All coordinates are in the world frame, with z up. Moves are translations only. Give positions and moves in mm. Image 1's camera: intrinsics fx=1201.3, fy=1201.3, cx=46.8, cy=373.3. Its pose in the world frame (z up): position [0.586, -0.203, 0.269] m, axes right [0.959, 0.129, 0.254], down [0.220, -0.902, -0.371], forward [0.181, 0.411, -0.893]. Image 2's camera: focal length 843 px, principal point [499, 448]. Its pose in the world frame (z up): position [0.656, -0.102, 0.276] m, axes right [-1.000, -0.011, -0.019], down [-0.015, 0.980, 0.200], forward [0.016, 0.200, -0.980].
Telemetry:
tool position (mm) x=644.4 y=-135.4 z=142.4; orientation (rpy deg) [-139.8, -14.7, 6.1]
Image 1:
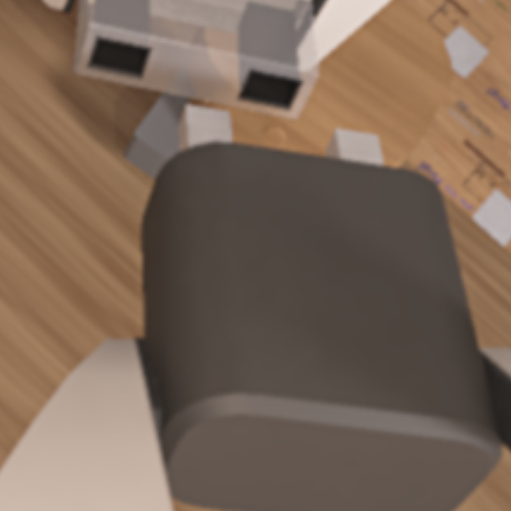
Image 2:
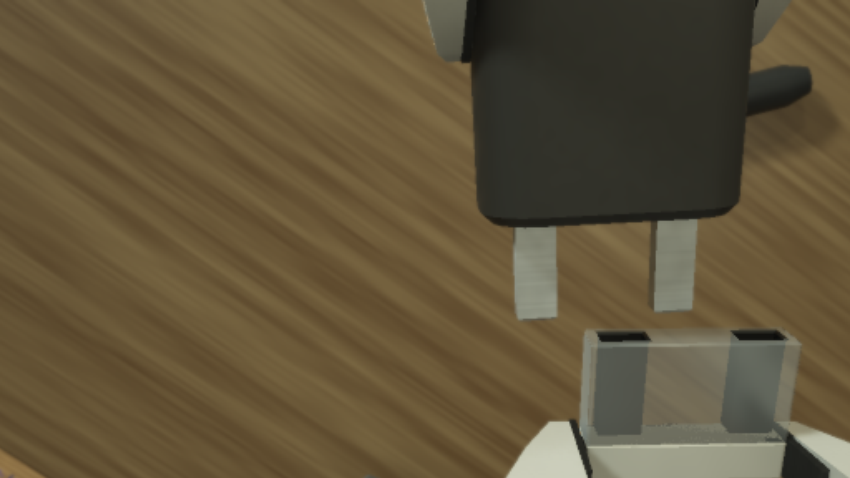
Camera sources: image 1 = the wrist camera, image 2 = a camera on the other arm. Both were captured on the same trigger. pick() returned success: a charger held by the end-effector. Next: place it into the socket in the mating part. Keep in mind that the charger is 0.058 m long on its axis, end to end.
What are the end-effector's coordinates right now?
x=644.4 y=-135.4 z=142.4
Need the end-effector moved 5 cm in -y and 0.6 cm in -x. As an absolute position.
x=638.4 y=-185.4 z=142.4
